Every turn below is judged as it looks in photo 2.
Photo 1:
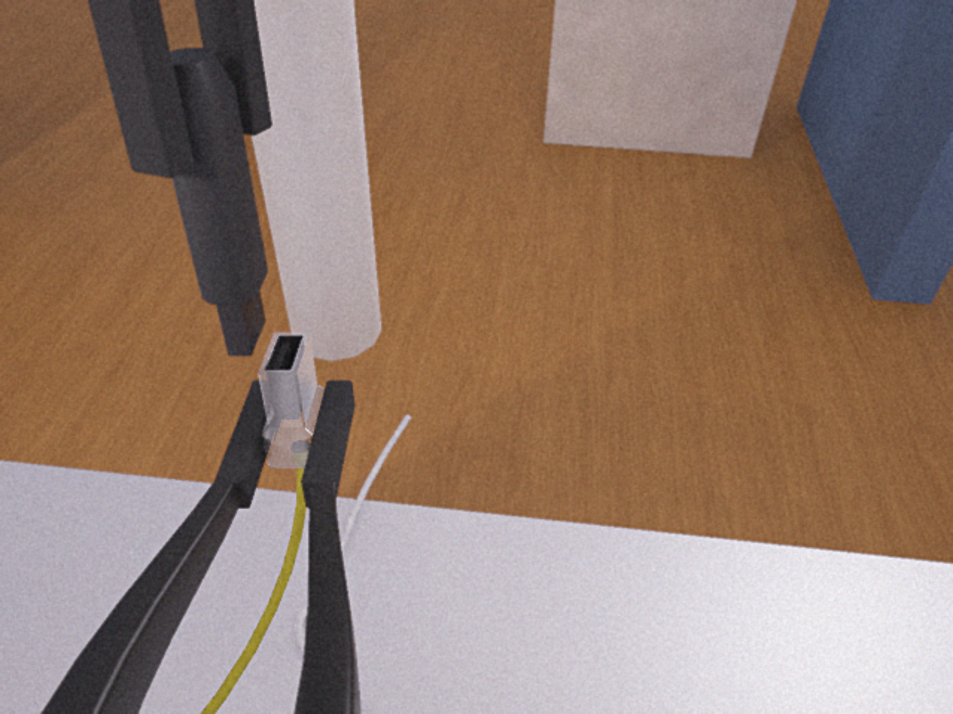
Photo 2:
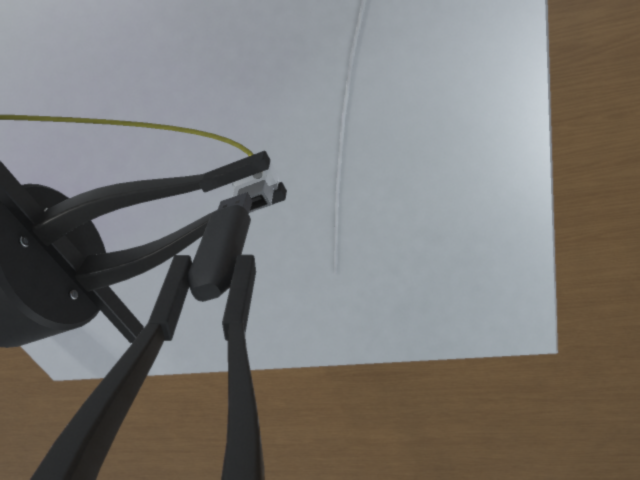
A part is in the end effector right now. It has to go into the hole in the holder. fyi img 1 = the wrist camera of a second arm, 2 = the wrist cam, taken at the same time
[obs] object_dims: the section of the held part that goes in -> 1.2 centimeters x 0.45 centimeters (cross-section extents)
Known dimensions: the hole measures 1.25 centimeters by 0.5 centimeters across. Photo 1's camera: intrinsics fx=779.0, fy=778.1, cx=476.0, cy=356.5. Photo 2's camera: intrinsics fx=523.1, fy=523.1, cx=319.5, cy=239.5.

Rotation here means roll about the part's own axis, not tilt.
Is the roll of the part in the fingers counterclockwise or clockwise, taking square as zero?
counterclockwise
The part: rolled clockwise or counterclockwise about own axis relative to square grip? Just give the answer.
counterclockwise
